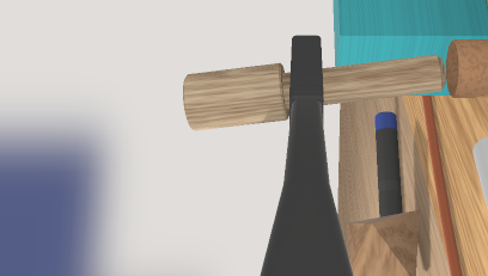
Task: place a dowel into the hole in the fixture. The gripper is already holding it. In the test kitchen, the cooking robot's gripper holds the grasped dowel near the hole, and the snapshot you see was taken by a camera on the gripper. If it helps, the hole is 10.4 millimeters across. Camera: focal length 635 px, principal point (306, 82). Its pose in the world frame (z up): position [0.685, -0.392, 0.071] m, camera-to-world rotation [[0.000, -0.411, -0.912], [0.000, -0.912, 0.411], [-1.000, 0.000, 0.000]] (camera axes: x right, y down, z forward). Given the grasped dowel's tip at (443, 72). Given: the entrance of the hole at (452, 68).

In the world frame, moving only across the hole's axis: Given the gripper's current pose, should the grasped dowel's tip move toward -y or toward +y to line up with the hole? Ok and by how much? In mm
+y, 0.2 mm
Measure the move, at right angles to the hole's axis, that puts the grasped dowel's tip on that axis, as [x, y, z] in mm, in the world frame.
[1.7, 0.2, 0.0]
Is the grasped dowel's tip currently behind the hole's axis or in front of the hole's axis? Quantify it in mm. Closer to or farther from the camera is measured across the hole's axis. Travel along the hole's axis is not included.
behind, 1.4 mm
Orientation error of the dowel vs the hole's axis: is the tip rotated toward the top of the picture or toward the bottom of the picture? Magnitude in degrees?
up, 7°
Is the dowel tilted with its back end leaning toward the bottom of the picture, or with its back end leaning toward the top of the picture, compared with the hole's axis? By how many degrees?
down, 7°
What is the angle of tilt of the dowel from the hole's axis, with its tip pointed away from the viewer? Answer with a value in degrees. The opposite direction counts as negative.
-4
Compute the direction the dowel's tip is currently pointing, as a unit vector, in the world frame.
[0.11, 0.08, -0.99]
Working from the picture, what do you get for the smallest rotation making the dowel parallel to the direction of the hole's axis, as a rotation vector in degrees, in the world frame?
[-5, 6, 0]
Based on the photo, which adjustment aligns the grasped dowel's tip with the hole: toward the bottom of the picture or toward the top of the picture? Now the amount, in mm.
up, 0.9 mm
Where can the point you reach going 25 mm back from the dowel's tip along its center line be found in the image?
(349, 83)
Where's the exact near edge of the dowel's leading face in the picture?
(445, 72)
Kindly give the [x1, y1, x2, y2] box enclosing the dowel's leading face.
[440, 59, 445, 85]
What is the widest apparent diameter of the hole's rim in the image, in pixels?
39 px
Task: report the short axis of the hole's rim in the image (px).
9 px
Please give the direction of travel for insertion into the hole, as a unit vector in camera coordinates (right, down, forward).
[1.00, 0.00, 0.00]
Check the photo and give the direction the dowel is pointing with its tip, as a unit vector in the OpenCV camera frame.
[0.99, -0.12, -0.07]
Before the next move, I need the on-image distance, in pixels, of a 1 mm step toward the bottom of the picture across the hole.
3.8
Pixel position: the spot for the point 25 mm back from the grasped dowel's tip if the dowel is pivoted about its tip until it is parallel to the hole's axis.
(348, 72)
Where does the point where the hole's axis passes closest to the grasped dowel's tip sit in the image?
(444, 68)
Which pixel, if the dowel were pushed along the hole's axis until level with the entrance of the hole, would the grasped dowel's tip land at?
(450, 72)
